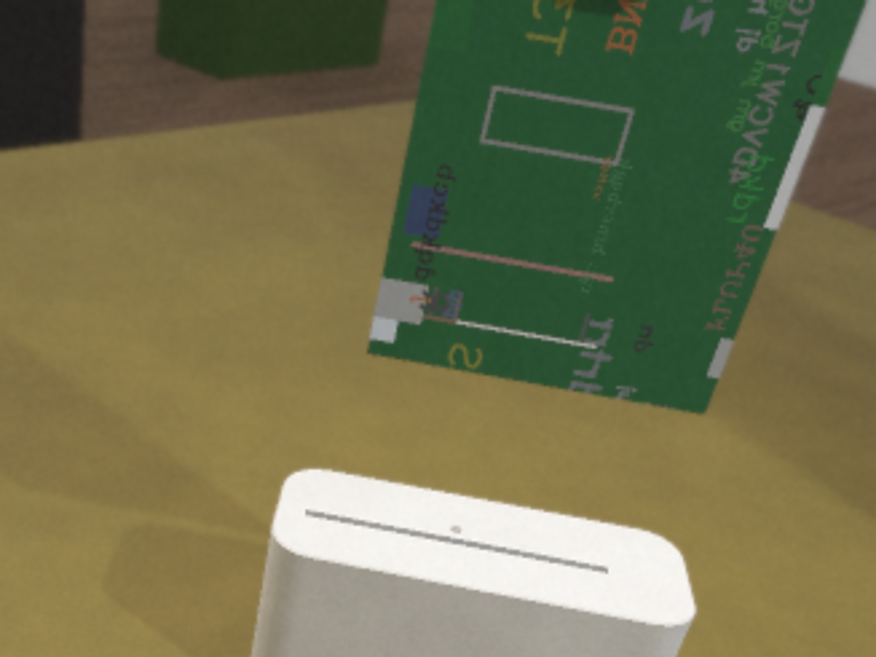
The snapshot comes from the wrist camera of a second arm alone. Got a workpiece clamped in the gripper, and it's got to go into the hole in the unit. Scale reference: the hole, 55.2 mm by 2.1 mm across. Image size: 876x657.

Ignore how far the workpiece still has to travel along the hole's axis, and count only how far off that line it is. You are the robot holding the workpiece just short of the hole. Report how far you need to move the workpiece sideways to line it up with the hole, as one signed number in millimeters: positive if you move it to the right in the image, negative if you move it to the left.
-5 mm

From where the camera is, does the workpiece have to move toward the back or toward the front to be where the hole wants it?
back

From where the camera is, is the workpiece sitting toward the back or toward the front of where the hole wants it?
front
